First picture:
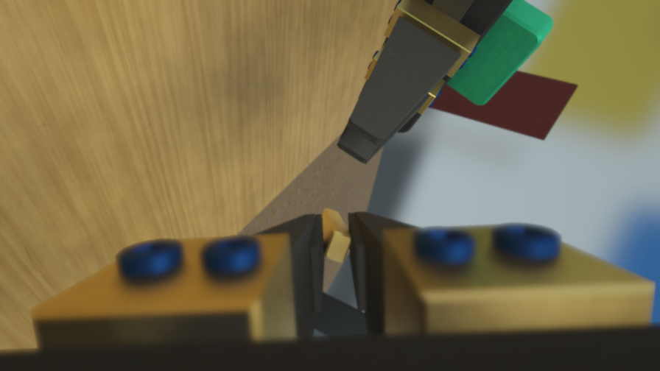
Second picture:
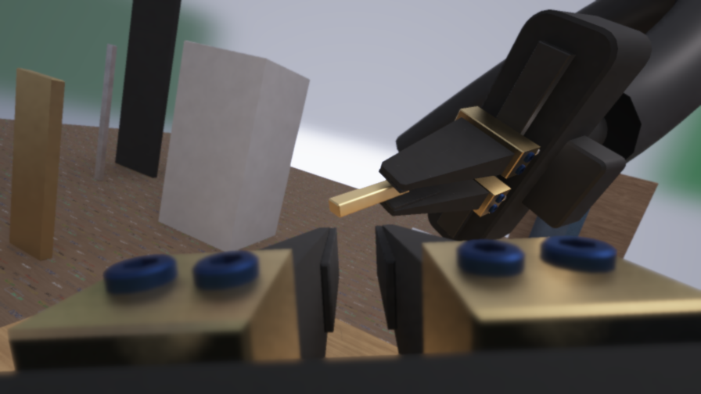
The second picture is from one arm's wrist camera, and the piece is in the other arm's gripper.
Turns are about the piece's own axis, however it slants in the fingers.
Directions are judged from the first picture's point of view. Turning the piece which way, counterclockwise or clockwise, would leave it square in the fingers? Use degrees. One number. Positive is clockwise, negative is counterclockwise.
-23
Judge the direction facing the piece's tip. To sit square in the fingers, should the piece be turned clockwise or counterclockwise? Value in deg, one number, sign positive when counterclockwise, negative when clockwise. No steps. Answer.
-23
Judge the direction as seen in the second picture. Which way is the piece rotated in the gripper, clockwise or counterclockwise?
counterclockwise
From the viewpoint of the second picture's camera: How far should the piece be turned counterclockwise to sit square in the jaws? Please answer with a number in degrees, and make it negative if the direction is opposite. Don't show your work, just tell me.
-23
